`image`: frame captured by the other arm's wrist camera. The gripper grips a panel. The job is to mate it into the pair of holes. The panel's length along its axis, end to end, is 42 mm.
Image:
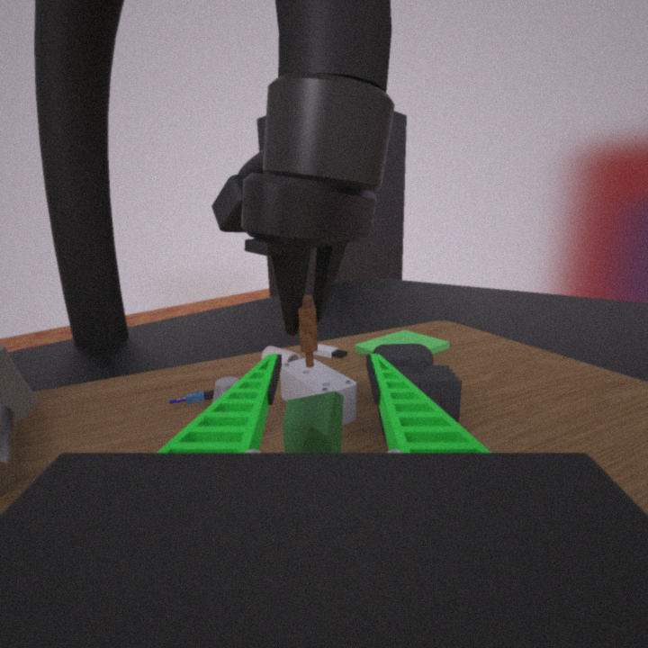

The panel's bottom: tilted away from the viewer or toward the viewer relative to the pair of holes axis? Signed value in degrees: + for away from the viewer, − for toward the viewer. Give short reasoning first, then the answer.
If it were straight, the panel would be seen about 69° from end-on
It's seen about 68° from end-on
Its back end leans 69 - 68 = 1° toward the viewer, so its bottom points away from the viewer
So: +1
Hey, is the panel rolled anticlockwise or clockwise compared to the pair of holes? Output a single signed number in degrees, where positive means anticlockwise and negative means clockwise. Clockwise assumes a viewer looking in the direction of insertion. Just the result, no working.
-28
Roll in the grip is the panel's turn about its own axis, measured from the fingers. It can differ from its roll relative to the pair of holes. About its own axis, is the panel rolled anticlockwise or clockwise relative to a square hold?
Anticlockwise
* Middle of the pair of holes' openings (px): (315, 377)
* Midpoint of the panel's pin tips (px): (309, 358)
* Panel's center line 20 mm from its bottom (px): (307, 332)
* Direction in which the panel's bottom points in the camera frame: [0.04, 0.96, 0.28]
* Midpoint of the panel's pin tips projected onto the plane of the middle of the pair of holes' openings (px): (310, 380)
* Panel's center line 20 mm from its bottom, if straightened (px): (307, 332)
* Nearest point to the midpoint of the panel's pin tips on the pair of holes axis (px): (314, 356)
